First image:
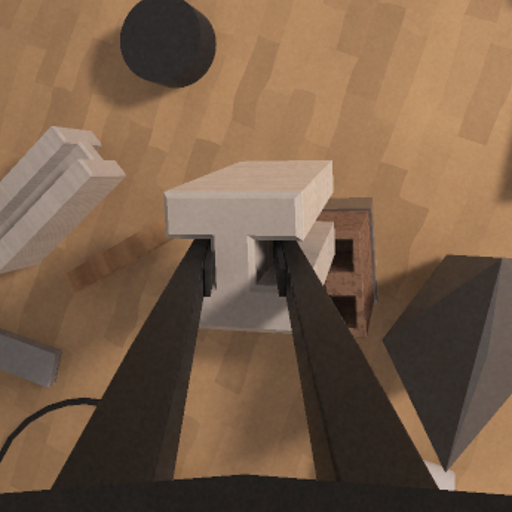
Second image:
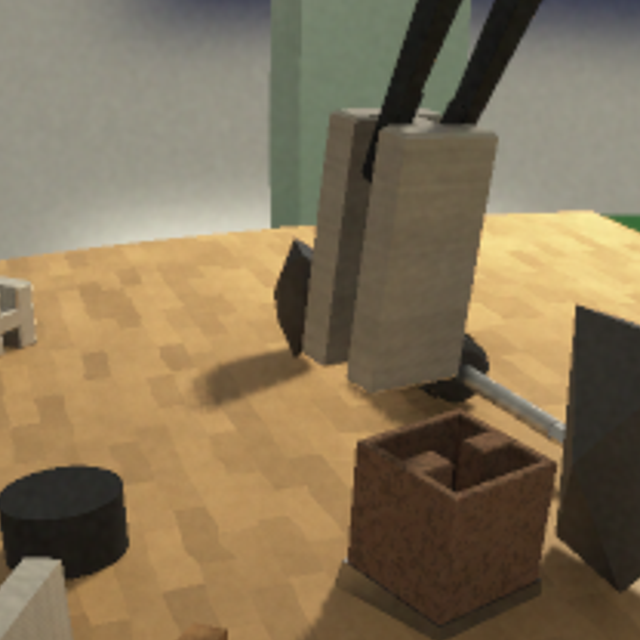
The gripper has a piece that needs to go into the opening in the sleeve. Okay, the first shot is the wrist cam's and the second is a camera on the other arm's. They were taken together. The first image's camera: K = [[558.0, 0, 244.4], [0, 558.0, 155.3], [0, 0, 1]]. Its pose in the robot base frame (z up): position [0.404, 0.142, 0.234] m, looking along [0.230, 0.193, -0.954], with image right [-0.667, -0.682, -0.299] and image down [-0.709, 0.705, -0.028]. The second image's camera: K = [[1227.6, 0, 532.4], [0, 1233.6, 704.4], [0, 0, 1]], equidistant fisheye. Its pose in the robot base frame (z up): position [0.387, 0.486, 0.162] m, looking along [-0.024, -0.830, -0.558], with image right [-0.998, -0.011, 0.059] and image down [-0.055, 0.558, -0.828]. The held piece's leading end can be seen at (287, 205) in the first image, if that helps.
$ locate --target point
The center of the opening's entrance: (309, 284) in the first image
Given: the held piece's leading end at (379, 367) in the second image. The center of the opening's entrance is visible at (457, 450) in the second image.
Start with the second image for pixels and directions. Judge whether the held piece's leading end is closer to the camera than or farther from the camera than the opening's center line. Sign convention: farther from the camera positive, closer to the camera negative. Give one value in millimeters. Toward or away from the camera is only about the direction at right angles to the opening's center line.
19.0
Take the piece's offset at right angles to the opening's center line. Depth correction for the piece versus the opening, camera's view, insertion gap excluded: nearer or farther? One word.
nearer
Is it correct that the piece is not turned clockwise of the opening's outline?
No
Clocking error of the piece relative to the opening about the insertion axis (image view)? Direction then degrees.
CW 2 deg
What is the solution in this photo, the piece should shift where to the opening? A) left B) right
B
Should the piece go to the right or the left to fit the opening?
It should go to the right.
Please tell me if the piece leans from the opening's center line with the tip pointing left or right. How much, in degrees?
left, 2 degrees
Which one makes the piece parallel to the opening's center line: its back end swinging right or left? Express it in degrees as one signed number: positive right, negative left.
-2
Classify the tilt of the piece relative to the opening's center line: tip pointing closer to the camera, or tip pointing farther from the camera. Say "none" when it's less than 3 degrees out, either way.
none
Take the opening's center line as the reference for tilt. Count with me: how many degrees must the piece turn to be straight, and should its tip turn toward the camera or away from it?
2 degrees, away from the camera.
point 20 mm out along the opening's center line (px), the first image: (297, 304)
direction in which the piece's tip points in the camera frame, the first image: [0.25, -0.09, 0.96]
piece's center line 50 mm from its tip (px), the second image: (405, 184)
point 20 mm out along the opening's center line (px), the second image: (467, 379)
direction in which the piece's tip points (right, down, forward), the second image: [-0.18, 0.79, 0.59]
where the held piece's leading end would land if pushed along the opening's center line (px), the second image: (375, 409)
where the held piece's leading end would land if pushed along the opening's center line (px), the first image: (295, 199)
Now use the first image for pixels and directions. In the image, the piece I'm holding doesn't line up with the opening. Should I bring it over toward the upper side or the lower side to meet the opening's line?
lower
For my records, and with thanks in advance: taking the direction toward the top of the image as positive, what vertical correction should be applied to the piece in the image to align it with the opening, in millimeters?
-29.2 mm
